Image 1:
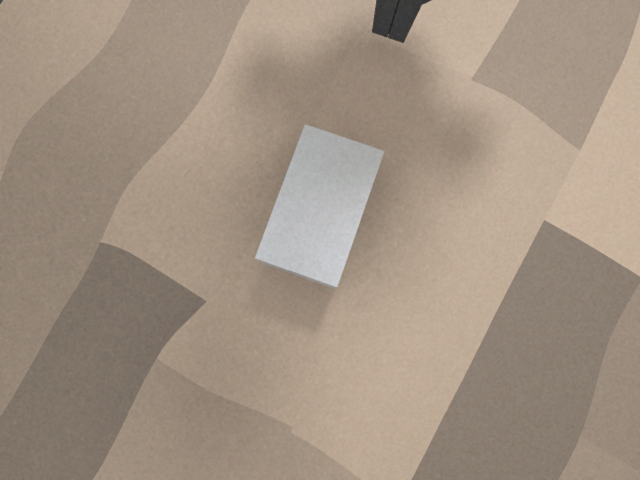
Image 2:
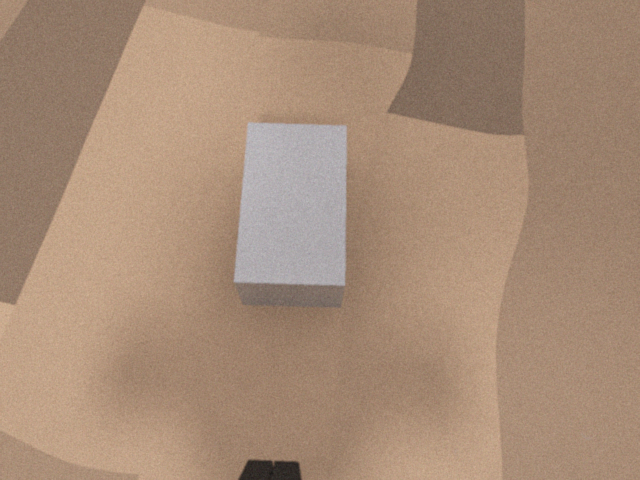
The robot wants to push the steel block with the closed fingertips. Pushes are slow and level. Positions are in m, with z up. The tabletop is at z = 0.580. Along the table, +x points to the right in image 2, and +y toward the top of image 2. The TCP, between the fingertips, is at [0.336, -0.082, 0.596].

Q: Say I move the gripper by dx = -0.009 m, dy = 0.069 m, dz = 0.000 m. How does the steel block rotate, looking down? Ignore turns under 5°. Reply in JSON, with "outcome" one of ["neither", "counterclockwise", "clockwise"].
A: {"outcome": "clockwise"}

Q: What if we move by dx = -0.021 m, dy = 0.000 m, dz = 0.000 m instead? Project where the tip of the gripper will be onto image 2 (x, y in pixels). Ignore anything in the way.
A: [195, 479]
